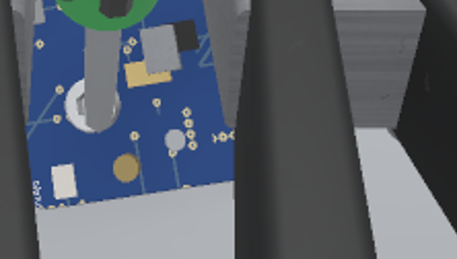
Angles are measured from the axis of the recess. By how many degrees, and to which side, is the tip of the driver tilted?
9.4° to the left
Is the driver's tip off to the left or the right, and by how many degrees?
The left, 9.4°
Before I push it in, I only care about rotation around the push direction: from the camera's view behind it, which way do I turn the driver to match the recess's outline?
Counterclockwise
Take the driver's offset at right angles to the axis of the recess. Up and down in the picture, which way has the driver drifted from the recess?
Down
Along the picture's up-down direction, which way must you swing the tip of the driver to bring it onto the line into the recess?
Upward
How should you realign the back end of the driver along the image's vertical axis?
Tilt it down
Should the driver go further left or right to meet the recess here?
left
